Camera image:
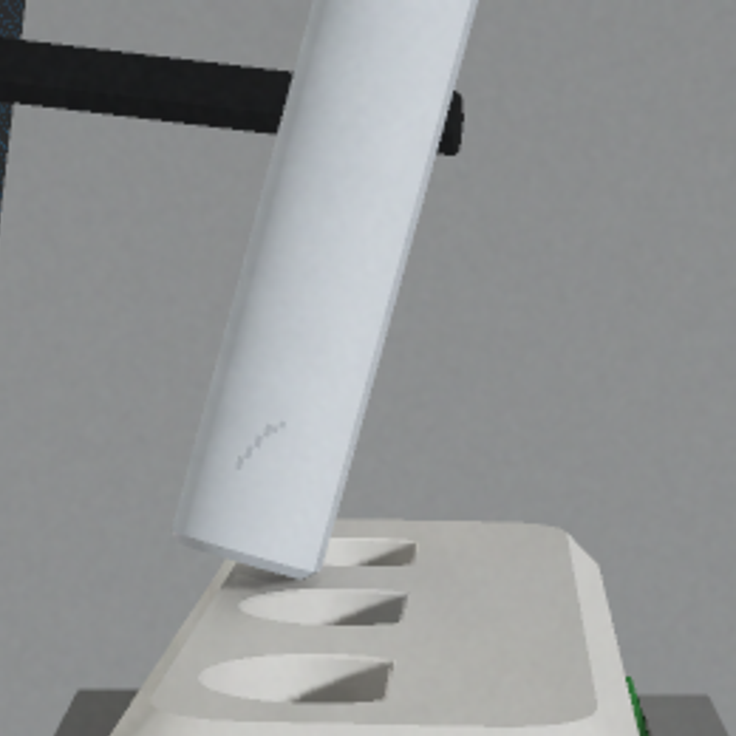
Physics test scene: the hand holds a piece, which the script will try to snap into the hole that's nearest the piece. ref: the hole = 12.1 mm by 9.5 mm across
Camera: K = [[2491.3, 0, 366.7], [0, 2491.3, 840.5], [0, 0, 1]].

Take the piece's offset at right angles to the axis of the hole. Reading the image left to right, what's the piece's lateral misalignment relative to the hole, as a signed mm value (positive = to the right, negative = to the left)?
-4.9 mm

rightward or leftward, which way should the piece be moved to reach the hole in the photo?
rightward

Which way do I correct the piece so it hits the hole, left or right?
right

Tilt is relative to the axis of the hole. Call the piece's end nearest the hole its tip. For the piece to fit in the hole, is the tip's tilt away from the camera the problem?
No

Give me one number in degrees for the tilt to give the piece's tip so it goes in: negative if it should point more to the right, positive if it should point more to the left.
-15°

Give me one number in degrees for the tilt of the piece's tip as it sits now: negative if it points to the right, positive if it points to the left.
+15°

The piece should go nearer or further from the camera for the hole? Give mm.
Nearer, 5.0 mm.
